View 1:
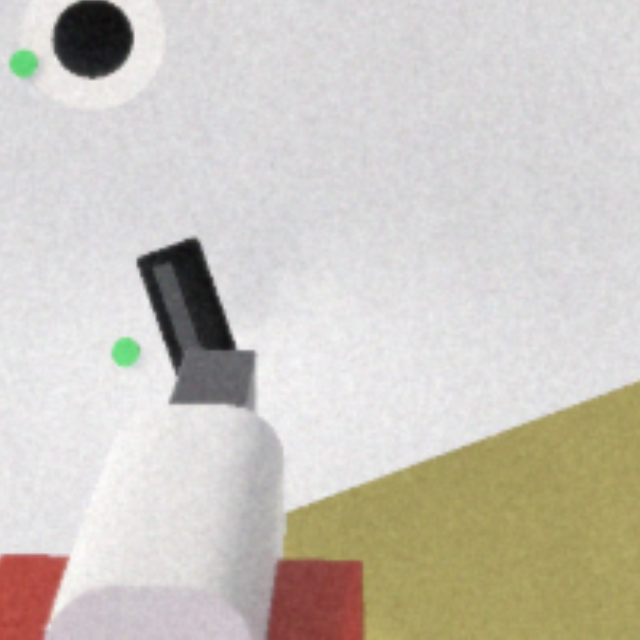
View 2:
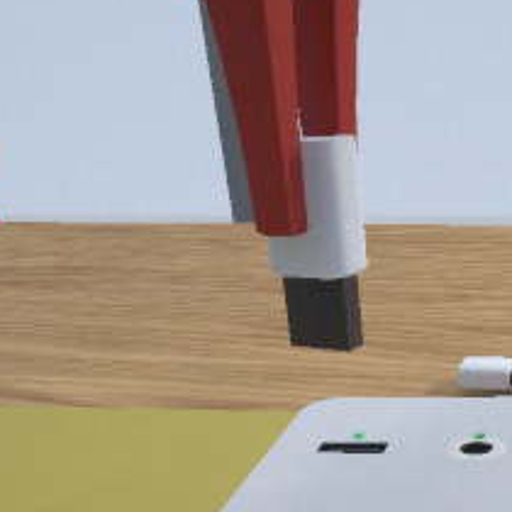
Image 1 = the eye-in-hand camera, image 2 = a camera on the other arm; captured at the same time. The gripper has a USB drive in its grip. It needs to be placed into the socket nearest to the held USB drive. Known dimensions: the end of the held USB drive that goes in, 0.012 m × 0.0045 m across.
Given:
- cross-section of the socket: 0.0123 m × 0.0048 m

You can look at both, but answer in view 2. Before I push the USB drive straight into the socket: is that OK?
Not yet. Swing the USB drive's back end 2° nearer to the camera, pivoting on its tip. Roll it 21° anticlockwise, as seen from its back end. Move the USB drive 2.3 mm to the right and 2.1 mm further from the camera. Then push it straight in.
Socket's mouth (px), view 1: (194, 326)
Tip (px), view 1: (219, 444)
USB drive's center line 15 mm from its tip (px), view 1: (190, 565)
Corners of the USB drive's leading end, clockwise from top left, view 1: (185, 347), (257, 348), (253, 541), (180, 540)
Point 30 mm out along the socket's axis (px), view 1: (151, 515)
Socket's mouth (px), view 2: (352, 447)
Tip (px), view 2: (327, 346)
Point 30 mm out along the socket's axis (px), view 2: (332, 276)
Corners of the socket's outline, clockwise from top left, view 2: (322, 442), (389, 442), (383, 453), (315, 452)
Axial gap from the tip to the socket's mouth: 19.3 mm
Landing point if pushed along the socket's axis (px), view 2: (340, 453)
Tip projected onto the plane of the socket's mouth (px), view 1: (236, 333)
